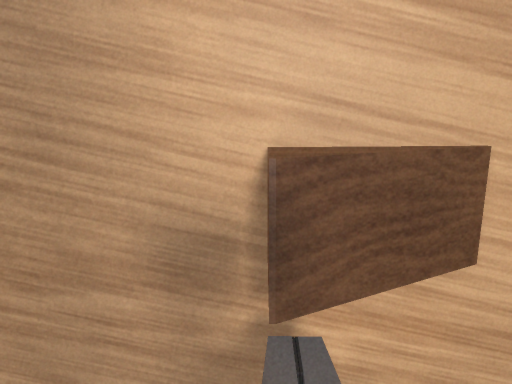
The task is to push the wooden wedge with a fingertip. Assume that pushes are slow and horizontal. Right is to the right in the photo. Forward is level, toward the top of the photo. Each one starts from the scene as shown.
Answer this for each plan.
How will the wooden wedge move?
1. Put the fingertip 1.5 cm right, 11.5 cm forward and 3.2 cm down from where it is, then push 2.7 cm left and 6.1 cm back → It slides, and turns counterclockwise by about 30° (seen from above).
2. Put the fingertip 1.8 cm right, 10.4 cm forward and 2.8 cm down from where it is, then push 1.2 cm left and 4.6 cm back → It slides, and turns counterclockwise by about 15° (seen from above).
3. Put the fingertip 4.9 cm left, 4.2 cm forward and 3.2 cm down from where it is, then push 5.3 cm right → It slides along with almost no turn.
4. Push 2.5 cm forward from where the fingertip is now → It slides, and turns clockwise by about 10° (seen from above).
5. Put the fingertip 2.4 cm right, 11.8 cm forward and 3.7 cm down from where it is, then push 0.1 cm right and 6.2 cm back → It slides along with almost no turn.
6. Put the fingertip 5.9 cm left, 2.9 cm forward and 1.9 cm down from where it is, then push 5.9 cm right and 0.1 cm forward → It slides, and turns counterclockwise by about 5° (seen from above).
